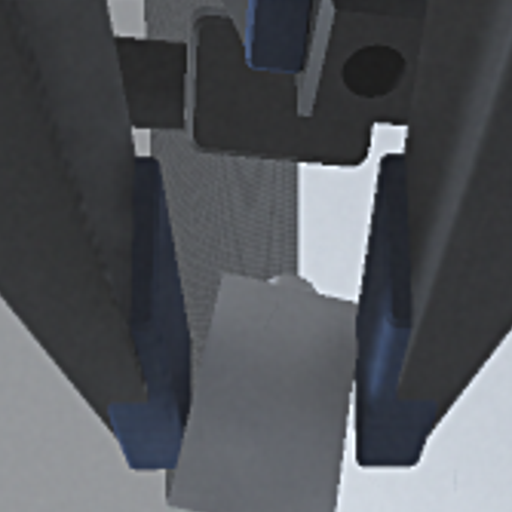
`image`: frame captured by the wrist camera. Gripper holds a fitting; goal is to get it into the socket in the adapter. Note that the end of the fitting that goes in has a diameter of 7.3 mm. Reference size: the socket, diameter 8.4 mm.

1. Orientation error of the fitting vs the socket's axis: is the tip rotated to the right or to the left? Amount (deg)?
Right, 7°

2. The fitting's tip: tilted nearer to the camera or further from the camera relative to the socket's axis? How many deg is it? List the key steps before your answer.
If it were straight, the fitting would be seen about 57° from end-on
It's seen about 42° from end-on
Its tail end leans 57 - 42 = 15° nearer to the camera, so its tip points further from the camera
Answer: Further, 15°

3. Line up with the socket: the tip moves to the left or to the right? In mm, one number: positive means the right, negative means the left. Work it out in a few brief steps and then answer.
Tip at (290, 295), socket at (374, 72)
Gap along the axis ≈ 28.1 mm
Pushed straight in, it lands at (287, 114)
Its miss has a component of 87.6 px to the left
Scale that way ≈ 7.48 px/mm
Offset = 87.6 / 7.48 = 11.7 mm
Answer: 11.7

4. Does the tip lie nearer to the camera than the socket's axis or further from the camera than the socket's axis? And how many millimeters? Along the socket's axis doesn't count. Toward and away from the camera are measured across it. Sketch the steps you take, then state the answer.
Tip at (290, 295), socket at (374, 72)
Gap along the axis ≈ 28.1 mm
Pushed straight in, it lands at (287, 114)
Its miss has a component of 36.1 px further from the camera
Scale that way ≈ 5.92 px/mm
Offset = 36.1 / 5.92 = 6.1 mm
Answer: Further, 6.1 mm
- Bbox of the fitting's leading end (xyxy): [263, 273, 318, 317]
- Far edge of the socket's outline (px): (373, 97)
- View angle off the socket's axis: 46°
